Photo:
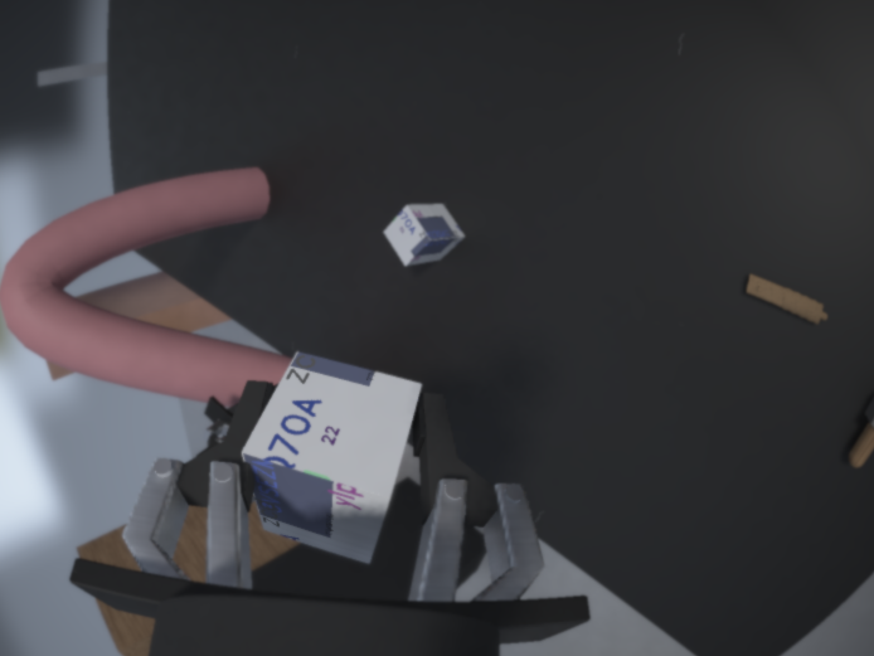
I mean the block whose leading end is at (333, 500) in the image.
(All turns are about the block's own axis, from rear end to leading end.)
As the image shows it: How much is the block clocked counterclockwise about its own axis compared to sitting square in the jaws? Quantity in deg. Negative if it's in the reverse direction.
-14
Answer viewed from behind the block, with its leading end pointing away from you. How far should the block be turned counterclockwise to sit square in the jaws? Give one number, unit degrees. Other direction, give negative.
14
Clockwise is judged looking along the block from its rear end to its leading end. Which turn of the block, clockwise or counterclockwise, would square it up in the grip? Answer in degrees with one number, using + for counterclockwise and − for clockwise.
14
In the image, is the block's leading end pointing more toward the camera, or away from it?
away
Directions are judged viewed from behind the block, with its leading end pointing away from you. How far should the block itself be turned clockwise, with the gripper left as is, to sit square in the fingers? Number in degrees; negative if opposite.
-14
